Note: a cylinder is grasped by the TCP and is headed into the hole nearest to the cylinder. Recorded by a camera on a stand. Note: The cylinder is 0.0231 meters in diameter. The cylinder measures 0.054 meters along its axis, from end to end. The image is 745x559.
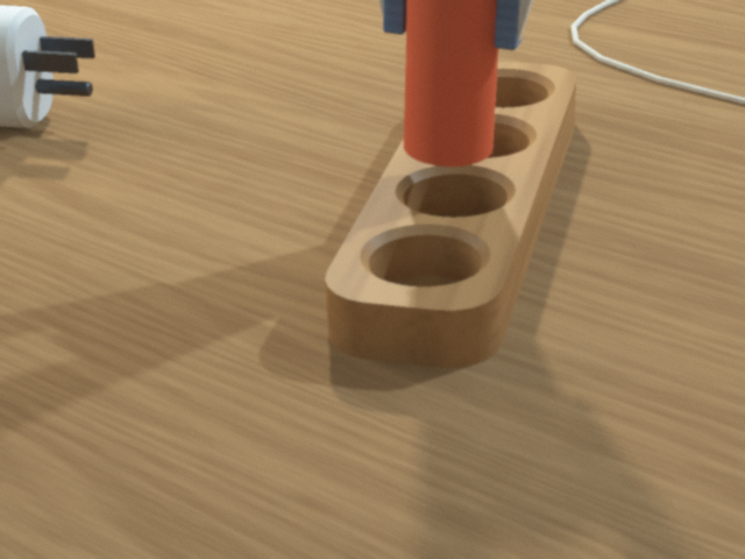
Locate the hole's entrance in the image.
[455, 189]
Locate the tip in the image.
[447, 147]
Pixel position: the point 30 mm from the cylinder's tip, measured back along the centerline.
[452, 37]
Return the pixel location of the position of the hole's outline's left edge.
[402, 190]
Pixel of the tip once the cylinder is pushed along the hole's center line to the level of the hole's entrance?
[448, 184]
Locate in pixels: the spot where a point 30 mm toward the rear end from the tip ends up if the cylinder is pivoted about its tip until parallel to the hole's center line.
[446, 36]
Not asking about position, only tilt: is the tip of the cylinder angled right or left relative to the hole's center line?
left
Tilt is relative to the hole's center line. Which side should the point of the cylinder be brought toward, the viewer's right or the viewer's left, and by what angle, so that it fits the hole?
The viewer's right, 3°
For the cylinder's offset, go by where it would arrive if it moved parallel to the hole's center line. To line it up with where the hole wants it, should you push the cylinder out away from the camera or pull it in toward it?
Pull in
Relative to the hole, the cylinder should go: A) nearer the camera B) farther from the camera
A
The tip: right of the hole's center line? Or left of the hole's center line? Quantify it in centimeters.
left, 0.18 cm
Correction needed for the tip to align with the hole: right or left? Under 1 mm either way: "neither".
right
